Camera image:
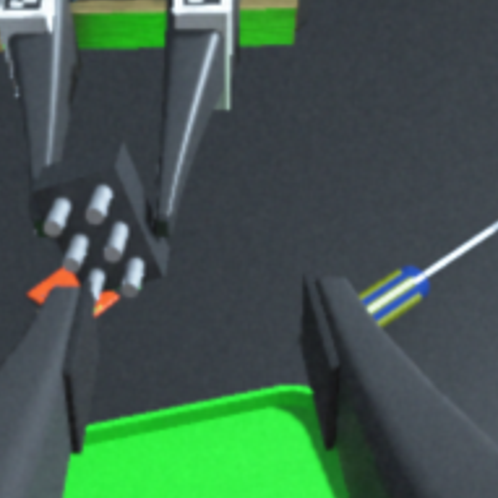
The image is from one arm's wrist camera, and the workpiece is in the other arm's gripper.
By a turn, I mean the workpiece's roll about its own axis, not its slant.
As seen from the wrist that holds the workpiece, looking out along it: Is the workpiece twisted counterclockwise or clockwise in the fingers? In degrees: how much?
Clockwise, 18 deg

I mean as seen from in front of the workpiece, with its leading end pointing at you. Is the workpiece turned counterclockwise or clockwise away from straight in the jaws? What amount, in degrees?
Counterclockwise, 18 deg
